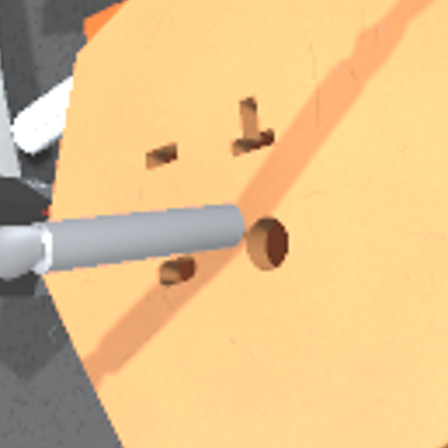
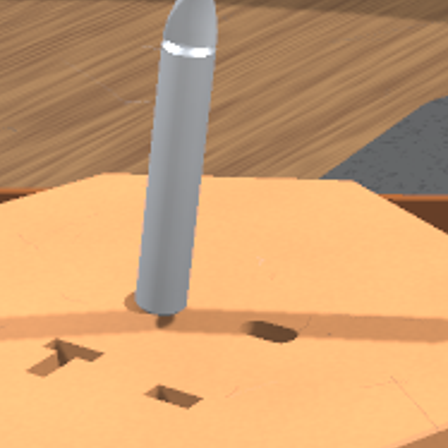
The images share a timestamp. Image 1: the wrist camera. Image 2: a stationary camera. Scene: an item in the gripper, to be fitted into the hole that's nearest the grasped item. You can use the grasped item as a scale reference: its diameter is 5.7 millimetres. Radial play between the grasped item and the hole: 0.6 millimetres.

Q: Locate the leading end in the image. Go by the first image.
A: (232, 225)

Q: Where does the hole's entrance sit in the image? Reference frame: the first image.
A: (267, 243)

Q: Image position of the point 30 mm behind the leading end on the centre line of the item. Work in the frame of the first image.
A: (44, 247)

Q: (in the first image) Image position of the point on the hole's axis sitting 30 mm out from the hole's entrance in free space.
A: (110, 236)

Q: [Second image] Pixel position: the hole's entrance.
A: (154, 299)

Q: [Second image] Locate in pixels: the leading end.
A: (160, 305)

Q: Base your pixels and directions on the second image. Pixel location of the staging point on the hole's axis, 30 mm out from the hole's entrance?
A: (126, 46)

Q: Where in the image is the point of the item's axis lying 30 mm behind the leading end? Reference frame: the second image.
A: (188, 52)

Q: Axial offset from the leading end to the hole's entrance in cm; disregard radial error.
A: 0.2 cm

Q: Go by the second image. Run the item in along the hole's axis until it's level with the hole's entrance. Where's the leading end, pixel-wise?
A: (162, 319)

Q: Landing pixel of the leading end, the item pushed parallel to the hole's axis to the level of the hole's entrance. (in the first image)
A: (240, 225)

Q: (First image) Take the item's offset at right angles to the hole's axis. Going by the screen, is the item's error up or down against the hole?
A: The error is up on the screen.

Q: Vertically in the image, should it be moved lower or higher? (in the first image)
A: Lower

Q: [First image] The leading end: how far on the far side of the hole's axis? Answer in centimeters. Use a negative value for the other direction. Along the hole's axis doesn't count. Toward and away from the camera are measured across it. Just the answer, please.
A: 0.5

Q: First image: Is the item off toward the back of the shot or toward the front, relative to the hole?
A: Toward the back

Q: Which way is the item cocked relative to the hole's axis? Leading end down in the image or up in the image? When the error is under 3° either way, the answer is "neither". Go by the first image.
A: up

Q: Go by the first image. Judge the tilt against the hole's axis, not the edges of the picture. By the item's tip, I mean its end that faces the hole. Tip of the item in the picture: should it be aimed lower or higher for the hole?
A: lower

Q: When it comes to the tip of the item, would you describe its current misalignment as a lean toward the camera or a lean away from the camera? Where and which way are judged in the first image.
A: Toward
